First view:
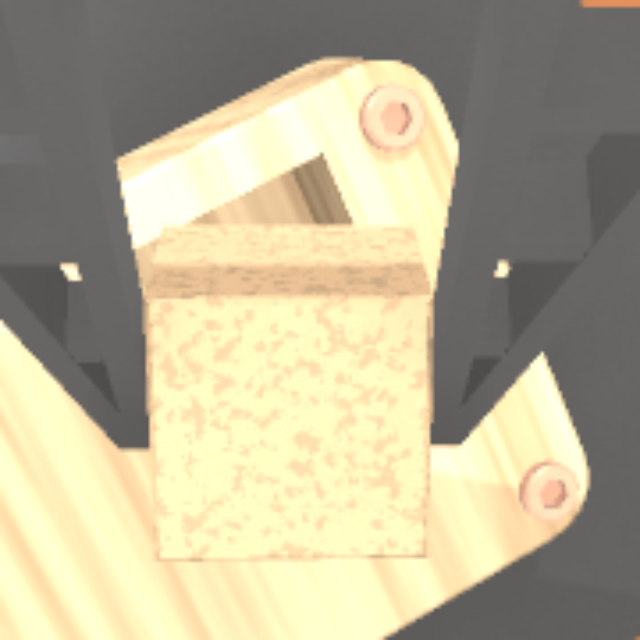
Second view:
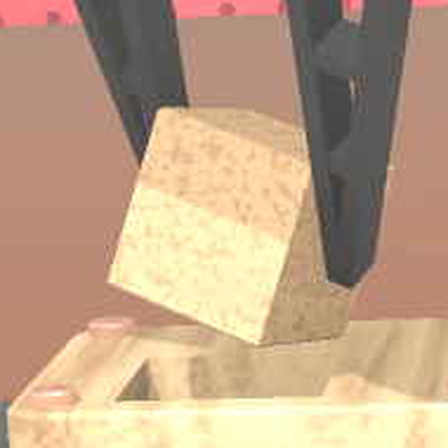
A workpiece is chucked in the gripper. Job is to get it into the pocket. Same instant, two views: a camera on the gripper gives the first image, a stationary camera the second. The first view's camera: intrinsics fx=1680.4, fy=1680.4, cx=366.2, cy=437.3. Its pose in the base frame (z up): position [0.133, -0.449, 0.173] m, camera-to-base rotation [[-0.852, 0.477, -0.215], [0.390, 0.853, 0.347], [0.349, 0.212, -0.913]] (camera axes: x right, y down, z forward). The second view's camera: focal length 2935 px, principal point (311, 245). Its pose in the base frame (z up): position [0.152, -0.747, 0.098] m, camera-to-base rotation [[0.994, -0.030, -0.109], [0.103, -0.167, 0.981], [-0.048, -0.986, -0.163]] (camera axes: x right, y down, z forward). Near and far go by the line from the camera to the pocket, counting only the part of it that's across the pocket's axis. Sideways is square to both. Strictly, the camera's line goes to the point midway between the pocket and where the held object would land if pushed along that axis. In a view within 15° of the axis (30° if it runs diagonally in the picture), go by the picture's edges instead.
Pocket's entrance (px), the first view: (262, 331)
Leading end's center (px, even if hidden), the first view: (289, 343)
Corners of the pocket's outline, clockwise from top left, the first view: (85, 274), (322, 152), (423, 383), (203, 506)
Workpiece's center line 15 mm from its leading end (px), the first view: (290, 402)
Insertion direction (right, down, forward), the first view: [-0.35, -0.21, 0.91]
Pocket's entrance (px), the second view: (231, 376)
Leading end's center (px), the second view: (226, 312)
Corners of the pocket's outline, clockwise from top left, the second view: (146, 358), (342, 353), (322, 396), (113, 401)
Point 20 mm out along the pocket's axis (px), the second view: (222, 211)
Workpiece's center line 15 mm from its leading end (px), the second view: (262, 193)
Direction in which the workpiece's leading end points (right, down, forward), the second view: [-0.29, 0.94, 0.18]
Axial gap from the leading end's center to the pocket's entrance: 8 mm
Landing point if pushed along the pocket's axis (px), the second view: (229, 377)
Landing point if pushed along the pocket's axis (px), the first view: (263, 329)
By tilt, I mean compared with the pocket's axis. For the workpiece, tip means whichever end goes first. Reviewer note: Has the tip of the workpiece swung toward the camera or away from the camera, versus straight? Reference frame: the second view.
The tip has swung 2° away from the camera.
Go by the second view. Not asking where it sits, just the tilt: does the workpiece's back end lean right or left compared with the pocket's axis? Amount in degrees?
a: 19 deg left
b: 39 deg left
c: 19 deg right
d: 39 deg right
c
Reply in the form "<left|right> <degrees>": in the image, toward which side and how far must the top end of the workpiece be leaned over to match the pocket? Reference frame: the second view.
left 19
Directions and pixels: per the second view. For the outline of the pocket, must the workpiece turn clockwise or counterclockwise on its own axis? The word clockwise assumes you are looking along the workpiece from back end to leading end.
Counterclockwise
